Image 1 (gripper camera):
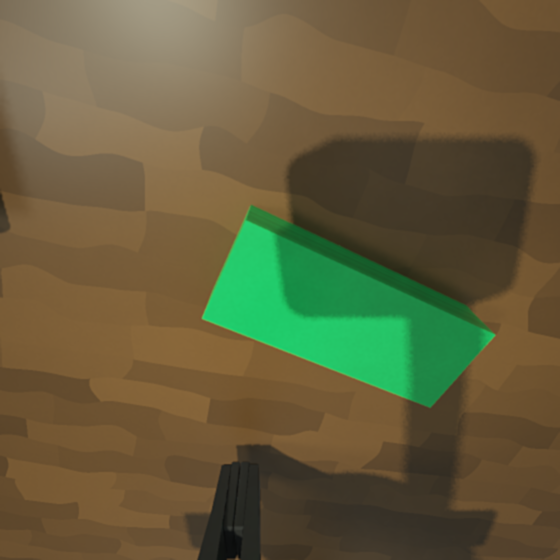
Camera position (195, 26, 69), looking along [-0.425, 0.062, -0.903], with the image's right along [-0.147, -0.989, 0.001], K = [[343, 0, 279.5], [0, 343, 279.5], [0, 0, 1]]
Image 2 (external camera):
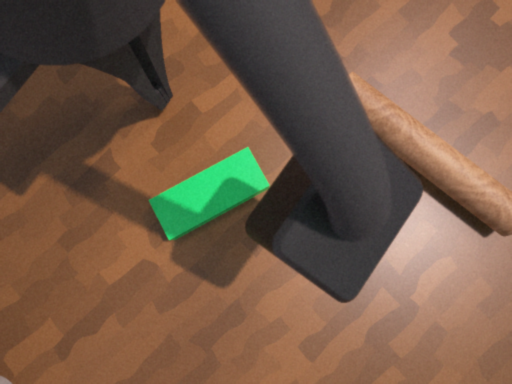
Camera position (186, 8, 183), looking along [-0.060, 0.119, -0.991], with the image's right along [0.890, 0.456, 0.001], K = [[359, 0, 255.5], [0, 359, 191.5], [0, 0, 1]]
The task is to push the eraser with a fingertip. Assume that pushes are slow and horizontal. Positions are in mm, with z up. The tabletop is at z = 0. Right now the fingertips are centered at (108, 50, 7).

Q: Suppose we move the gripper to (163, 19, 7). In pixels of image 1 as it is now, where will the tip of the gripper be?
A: (338, 286)

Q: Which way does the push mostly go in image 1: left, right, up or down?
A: up

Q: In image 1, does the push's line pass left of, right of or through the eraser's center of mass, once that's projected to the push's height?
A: Left of it

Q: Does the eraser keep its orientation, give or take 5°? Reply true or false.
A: false
